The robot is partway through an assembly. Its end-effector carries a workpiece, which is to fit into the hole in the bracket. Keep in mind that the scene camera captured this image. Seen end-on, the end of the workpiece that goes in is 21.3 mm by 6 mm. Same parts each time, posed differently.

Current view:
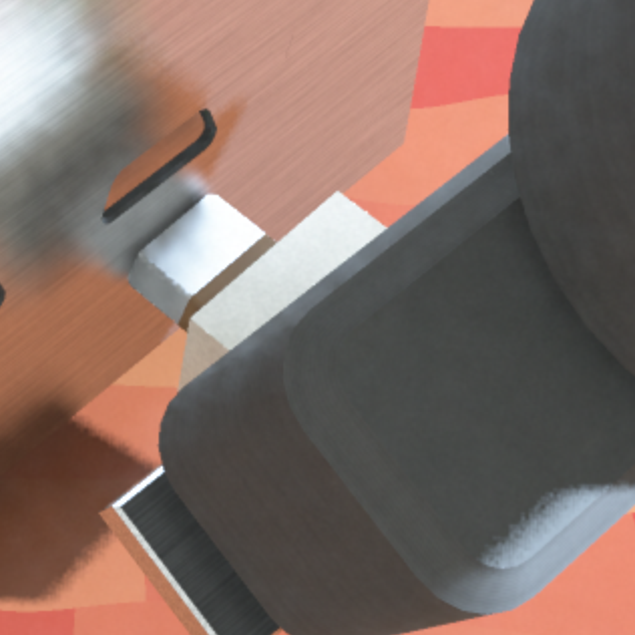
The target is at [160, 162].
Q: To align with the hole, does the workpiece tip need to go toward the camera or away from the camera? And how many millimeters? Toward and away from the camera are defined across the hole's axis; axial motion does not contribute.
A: toward, 16.6 mm
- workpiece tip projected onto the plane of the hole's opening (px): [170, 231]
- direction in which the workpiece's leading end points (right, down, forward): [-0.68, -0.59, 0.44]
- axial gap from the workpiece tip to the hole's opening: 0.5 mm

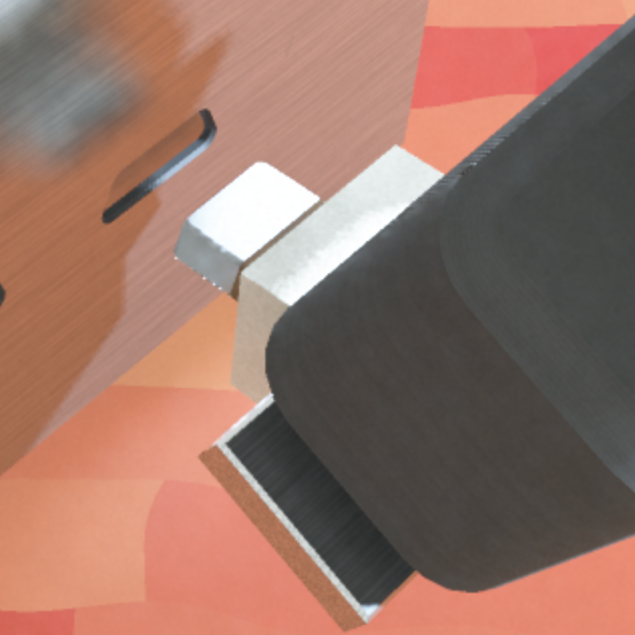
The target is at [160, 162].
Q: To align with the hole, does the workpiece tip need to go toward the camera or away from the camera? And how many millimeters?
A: 0.0 mm
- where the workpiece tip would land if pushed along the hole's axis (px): [160, 162]
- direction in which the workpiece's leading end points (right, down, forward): [-0.68, -0.52, 0.53]
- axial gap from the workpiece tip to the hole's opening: 11.9 mm

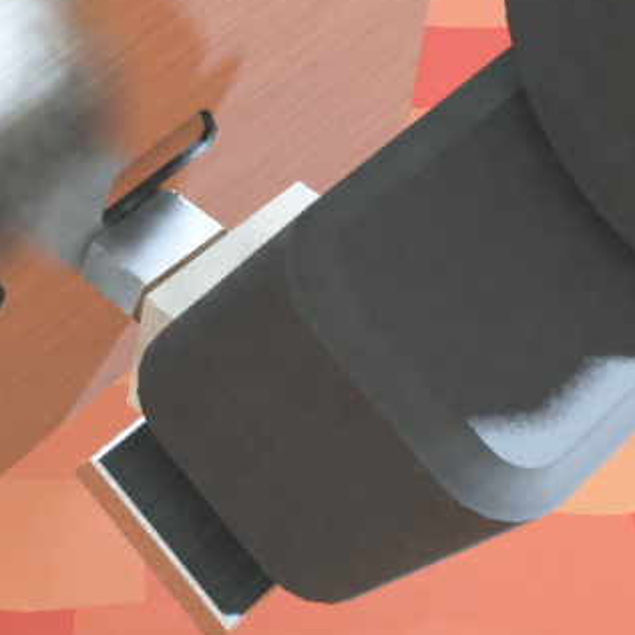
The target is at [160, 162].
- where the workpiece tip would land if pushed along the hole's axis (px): [126, 225]
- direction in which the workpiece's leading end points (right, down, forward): [-0.67, -0.56, 0.48]
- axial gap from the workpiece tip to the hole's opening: 0.4 mm

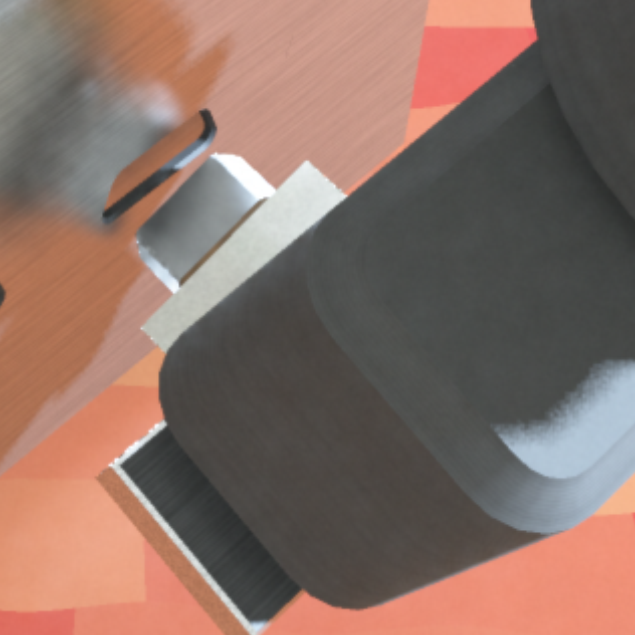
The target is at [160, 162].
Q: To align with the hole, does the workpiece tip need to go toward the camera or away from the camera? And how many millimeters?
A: toward, 4.5 mm
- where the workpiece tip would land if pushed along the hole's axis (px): [160, 186]
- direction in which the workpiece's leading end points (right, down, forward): [-0.54, -0.61, 0.57]
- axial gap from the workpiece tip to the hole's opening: 4.0 mm

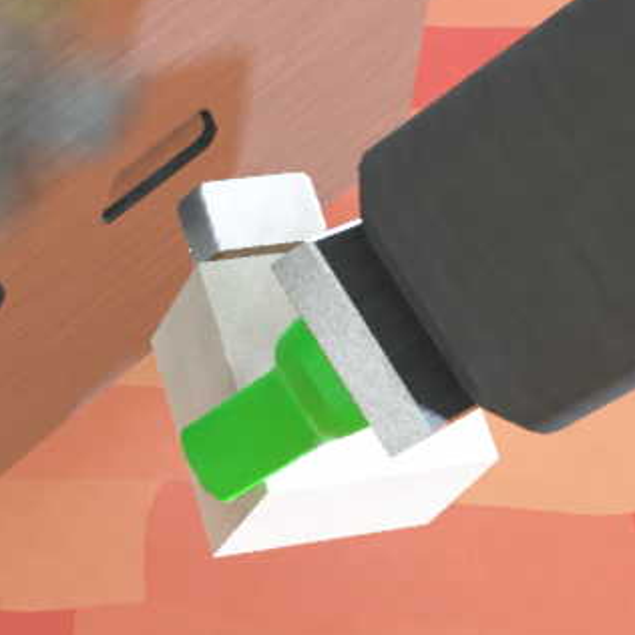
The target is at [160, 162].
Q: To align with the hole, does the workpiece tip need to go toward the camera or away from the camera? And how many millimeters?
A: toward, 3.0 mm
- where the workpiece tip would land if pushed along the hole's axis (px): [183, 144]
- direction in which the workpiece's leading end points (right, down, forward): [-0.20, -0.87, 0.45]
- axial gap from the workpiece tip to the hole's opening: 12.4 mm

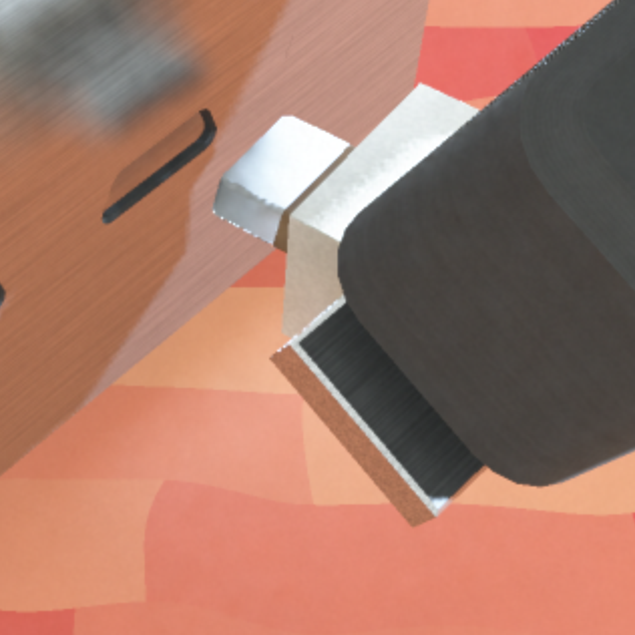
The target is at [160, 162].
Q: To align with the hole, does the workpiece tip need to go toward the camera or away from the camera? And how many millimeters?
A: toward, 5.4 mm
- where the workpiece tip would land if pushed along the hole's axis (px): [204, 127]
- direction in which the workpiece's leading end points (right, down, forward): [-0.74, -0.43, 0.51]
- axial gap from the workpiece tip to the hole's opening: 9.5 mm

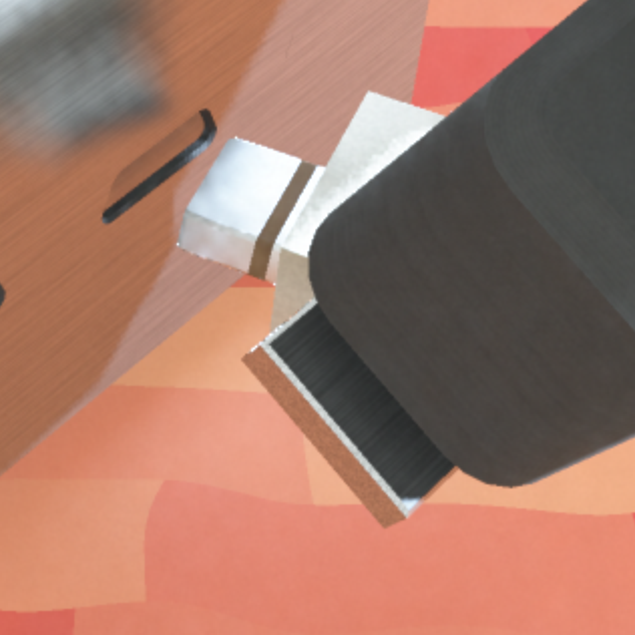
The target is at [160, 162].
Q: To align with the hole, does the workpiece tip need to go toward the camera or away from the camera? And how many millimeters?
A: away, 2.4 mm
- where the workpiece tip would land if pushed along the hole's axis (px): [158, 153]
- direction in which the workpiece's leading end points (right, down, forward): [-0.87, -0.33, 0.36]
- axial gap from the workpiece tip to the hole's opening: 9.5 mm

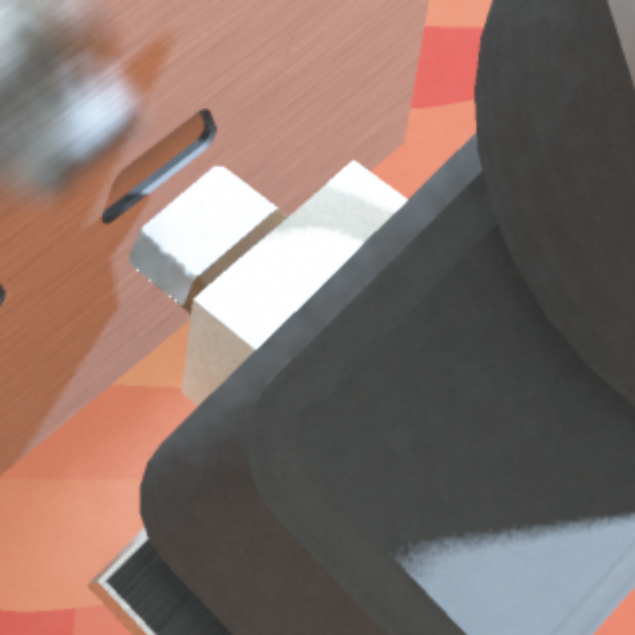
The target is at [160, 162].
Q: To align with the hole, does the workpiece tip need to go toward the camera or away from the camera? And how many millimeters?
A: away, 3.9 mm
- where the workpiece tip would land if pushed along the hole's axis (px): [134, 179]
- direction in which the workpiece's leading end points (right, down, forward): [-0.68, -0.58, 0.45]
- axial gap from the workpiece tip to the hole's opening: 8.4 mm
